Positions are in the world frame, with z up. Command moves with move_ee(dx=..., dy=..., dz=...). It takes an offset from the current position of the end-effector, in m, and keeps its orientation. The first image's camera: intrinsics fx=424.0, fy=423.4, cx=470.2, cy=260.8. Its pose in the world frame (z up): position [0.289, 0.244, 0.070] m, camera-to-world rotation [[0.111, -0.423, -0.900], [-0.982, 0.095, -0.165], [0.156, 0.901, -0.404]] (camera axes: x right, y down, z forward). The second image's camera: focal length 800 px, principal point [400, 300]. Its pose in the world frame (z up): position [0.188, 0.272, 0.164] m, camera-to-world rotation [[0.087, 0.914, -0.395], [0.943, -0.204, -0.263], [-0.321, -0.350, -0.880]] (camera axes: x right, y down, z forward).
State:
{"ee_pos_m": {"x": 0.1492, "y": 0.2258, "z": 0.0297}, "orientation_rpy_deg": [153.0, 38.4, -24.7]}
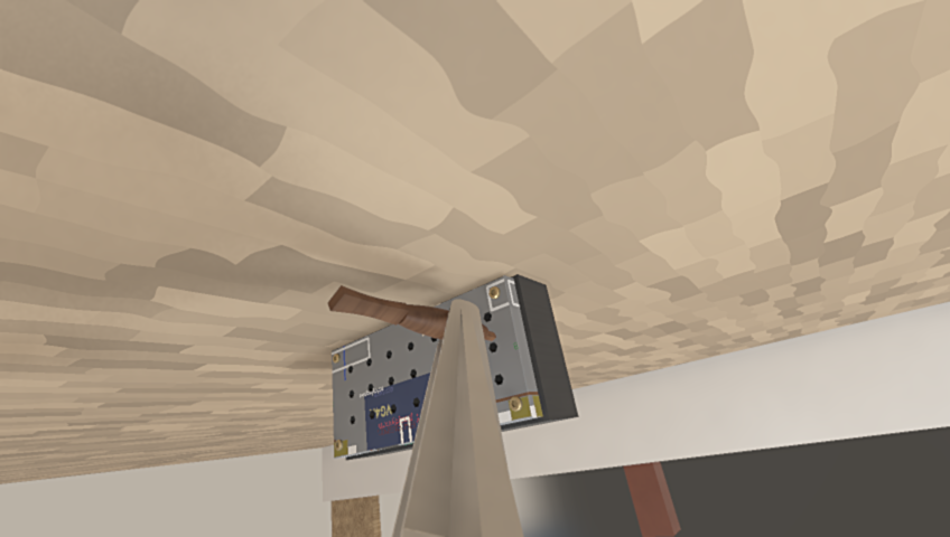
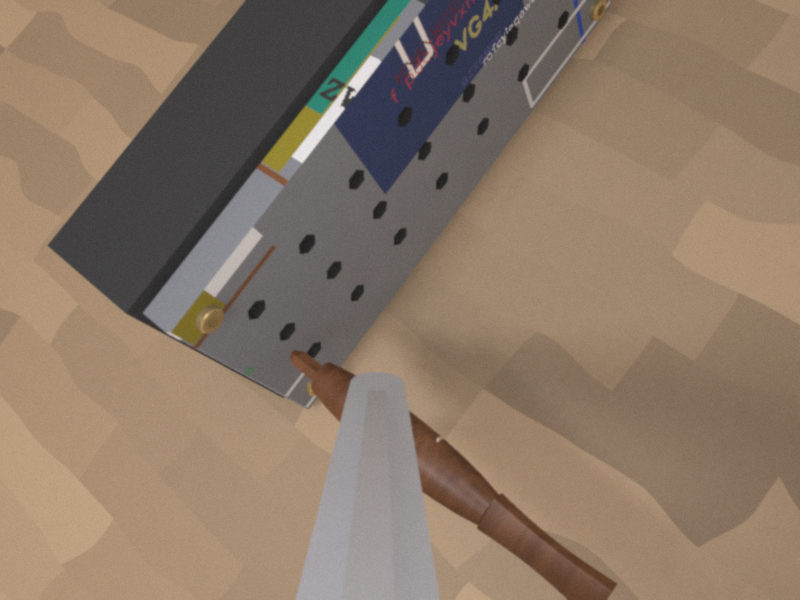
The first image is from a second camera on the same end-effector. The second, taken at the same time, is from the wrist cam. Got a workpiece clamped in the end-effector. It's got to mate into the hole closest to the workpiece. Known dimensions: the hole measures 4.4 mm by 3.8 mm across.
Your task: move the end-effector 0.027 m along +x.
move_ee(dx=0.0270, dy=0.0000, dz=0.0000)
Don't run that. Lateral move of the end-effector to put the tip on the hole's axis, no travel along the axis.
move_ee(dx=-0.0020, dy=0.0019, dz=0.0031)
